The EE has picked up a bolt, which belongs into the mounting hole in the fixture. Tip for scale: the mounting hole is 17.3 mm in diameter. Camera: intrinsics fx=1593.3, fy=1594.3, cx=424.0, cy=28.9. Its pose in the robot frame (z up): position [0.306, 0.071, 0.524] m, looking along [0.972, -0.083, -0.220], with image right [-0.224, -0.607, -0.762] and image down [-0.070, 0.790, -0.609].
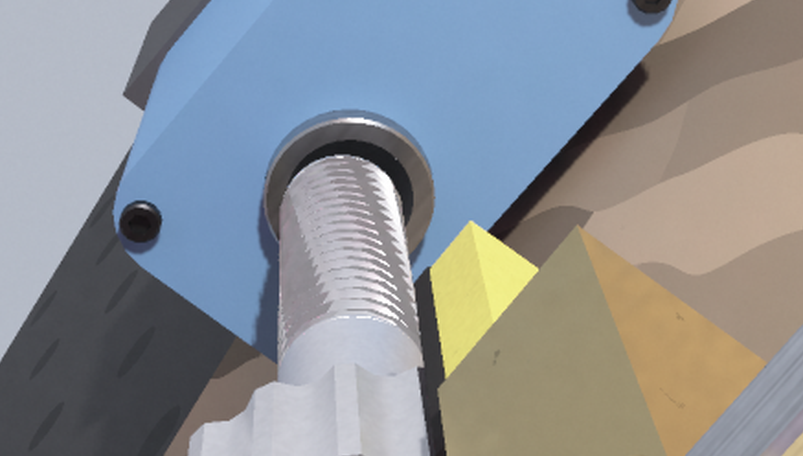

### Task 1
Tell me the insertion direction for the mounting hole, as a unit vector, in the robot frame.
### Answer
[0.97, -0.26, 0.00]
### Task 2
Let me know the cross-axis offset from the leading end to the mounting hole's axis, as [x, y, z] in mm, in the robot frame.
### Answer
[0.0, 0.1, -1.6]
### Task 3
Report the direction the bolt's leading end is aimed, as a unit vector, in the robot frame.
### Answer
[0.97, -0.25, 0.02]
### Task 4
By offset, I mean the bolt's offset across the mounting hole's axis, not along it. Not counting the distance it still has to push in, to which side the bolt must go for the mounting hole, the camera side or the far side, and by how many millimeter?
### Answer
To the far side, 1.1 mm.
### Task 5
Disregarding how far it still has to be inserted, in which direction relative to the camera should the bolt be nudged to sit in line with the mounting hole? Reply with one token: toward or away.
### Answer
away
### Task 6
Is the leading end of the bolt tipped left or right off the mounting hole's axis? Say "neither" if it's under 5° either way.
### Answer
neither
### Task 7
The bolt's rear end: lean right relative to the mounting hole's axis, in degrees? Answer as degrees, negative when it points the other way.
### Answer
+1
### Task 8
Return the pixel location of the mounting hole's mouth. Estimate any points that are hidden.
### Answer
(349, 200)
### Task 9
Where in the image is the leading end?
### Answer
(341, 209)
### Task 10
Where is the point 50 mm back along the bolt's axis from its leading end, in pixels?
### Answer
(354, 401)
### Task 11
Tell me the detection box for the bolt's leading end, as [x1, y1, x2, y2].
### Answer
[285, 157, 396, 260]
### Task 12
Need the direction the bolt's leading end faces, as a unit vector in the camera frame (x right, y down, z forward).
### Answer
[-0.08, -0.28, 0.96]
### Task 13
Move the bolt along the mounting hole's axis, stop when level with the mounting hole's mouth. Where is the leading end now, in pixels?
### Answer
(340, 193)
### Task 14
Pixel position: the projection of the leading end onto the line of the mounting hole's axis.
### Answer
(350, 216)
